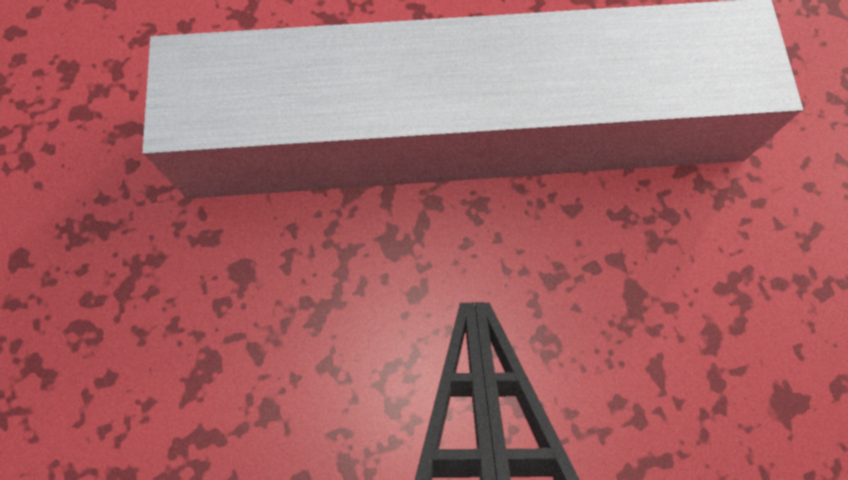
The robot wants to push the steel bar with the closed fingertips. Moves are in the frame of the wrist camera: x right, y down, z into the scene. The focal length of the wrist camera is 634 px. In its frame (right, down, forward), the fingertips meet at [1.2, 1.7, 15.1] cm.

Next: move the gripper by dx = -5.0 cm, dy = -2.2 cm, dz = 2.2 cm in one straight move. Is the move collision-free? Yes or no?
Yes
